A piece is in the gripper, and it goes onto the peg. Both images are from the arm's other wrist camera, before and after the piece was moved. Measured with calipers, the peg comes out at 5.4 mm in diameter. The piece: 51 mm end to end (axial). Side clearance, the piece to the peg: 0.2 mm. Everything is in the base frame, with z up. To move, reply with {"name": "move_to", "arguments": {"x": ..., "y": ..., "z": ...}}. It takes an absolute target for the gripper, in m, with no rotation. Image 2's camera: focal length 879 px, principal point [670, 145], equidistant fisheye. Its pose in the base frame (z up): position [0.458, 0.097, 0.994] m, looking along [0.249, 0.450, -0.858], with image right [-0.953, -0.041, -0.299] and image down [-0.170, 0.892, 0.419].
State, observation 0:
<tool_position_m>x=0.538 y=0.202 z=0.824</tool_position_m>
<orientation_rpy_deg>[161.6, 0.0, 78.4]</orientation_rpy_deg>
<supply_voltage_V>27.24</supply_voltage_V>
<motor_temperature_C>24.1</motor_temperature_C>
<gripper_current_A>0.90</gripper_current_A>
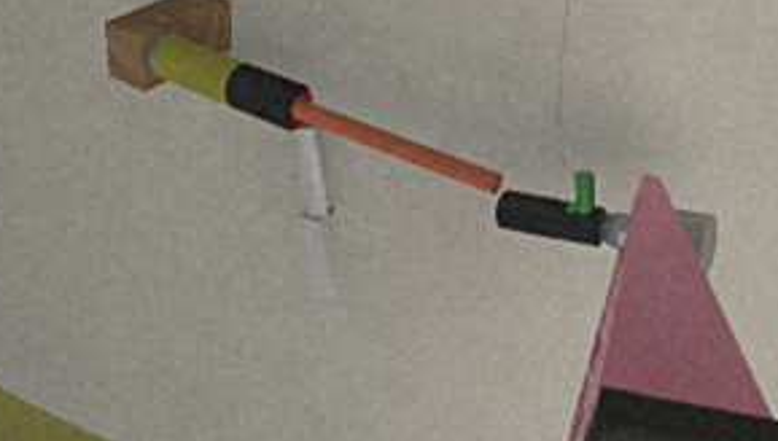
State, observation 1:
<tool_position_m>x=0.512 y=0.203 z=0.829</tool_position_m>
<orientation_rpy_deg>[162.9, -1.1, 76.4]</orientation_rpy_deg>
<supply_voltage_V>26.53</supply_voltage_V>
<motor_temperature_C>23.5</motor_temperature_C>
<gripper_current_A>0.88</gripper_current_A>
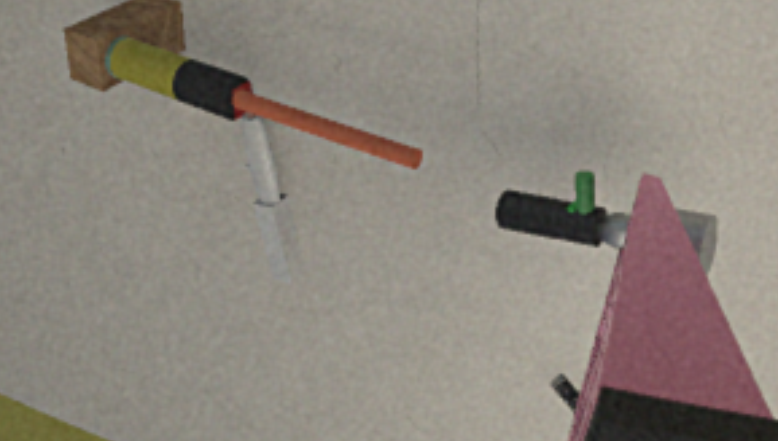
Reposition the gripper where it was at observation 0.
{"name": "move_to", "arguments": {"x": 0.538, "y": 0.202, "z": 0.824}}
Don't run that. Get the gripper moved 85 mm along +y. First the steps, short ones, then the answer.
Now at x=0.512 y=0.203 z=0.829
Move by x=0.000 y=0.085 z=0.000
x: 0.512 + 0.000 = 0.512
y: 0.203 + 0.085 = 0.288
z: 0.829 + 0.000 = 0.829
Answer: {"name": "move_to", "arguments": {"x": 0.512, "y": 0.288, "z": 0.829}}
